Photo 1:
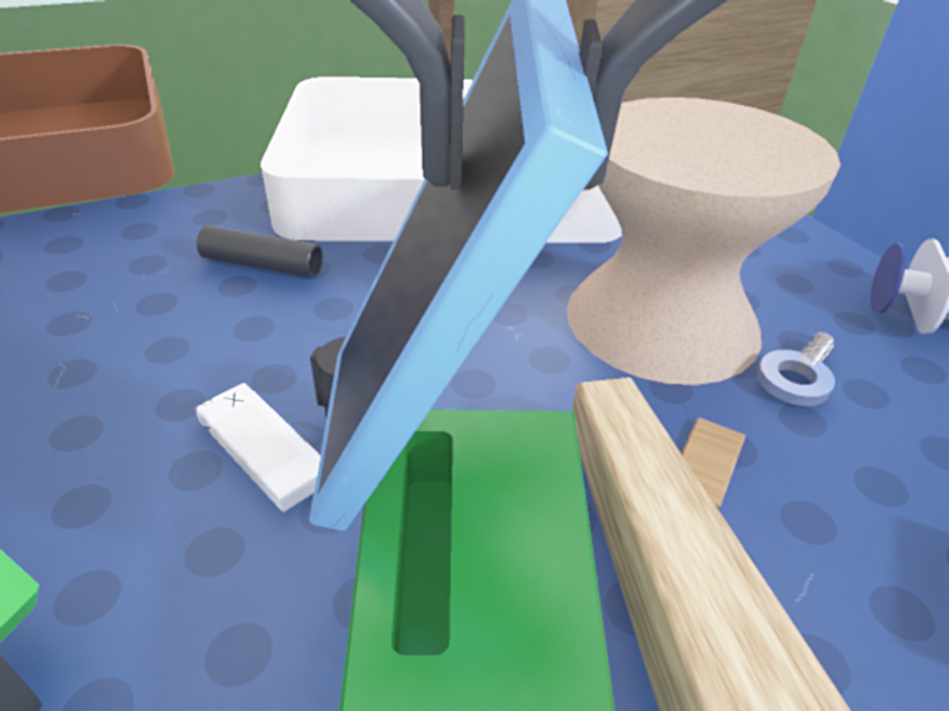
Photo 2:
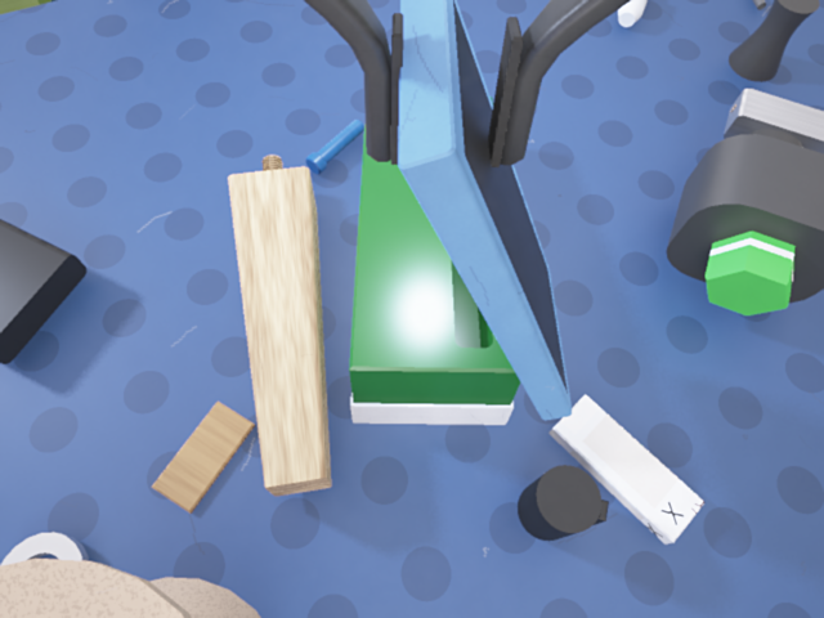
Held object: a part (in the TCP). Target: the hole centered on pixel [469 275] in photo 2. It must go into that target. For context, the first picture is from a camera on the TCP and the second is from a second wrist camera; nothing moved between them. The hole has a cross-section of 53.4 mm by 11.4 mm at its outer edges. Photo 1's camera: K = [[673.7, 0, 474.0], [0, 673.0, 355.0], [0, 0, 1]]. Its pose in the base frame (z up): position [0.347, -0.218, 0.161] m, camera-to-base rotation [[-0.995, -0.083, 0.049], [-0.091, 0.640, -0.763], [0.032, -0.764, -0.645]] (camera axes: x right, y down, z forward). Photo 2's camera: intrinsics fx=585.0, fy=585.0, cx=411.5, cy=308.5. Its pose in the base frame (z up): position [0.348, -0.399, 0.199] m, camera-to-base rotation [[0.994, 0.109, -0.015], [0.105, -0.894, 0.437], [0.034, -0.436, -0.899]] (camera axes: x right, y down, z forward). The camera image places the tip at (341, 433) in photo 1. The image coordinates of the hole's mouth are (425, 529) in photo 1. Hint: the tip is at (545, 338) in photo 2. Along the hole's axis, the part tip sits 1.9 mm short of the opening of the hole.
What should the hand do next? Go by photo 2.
Tilt the part's rear end 22.4° to the right and 8.7° further from the camera, pivoting on its tip. Move the part 27.9 mm to the left and 16.0 mm further from the camera. Then slide it straight in.
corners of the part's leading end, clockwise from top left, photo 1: (339, 353), (367, 362), (344, 530), (310, 522)
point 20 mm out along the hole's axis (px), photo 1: (423, 480)
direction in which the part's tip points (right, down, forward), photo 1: [-0.44, 0.62, 0.66]
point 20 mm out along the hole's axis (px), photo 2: (477, 234)
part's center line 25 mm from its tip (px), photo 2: (527, 294)
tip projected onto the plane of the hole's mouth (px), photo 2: (544, 341)
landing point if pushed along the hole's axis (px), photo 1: (342, 438)

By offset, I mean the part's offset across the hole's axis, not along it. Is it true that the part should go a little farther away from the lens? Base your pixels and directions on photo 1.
No

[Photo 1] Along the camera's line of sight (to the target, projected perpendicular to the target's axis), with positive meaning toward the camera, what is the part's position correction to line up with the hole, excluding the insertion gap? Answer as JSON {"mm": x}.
{"mm": 27.8}

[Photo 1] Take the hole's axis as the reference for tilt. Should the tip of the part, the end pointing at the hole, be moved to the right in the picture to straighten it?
Yes
